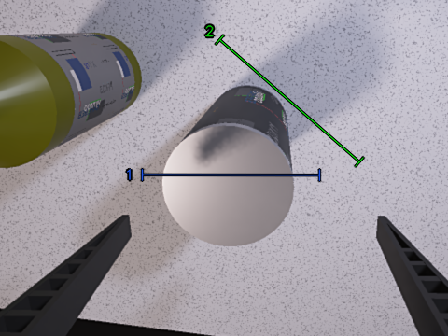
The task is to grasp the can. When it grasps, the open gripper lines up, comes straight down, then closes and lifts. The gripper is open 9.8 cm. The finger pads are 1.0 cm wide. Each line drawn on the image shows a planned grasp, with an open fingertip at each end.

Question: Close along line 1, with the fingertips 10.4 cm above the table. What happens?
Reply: It's held firmly, and lifts cleanly.
